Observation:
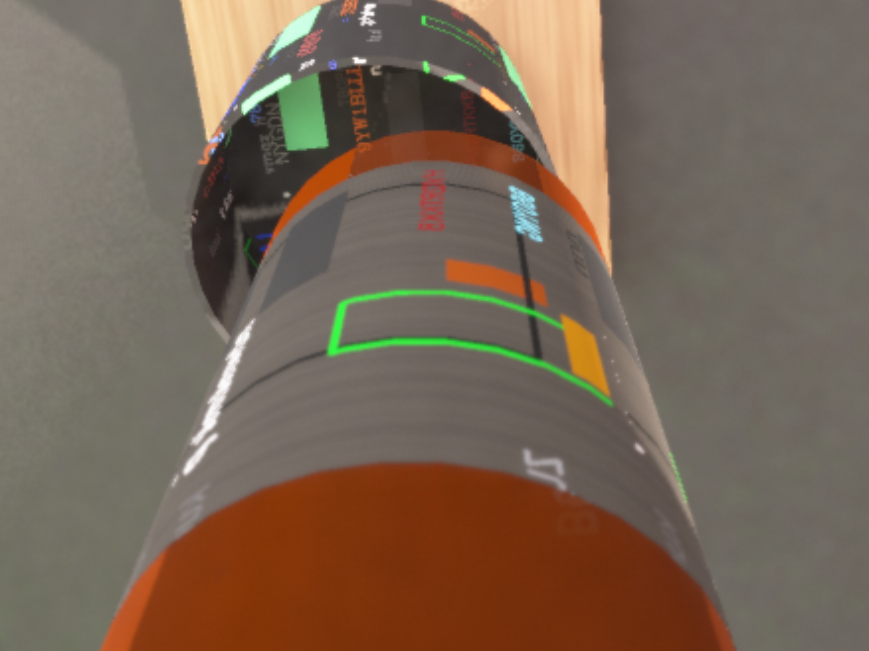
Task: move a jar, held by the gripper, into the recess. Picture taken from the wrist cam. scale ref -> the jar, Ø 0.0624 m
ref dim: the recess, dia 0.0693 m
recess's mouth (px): (376, 244)
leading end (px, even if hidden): (434, 288)
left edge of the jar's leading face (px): (277, 282)
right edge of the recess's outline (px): (560, 248)
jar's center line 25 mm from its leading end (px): (432, 358)
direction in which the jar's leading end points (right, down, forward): [0.04, -0.35, 0.94]
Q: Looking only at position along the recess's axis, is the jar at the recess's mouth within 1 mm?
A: no
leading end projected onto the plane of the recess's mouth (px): (434, 274)
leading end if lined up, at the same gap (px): (374, 258)
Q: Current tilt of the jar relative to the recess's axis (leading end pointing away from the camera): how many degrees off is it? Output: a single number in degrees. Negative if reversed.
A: 0
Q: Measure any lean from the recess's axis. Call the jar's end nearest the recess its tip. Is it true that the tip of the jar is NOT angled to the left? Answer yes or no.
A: yes
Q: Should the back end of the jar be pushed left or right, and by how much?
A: Right, 2°
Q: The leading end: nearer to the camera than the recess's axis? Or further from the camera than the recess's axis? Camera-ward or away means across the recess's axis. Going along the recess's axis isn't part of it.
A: further
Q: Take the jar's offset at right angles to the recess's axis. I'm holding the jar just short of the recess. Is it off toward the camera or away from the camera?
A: It's off away from the camera.
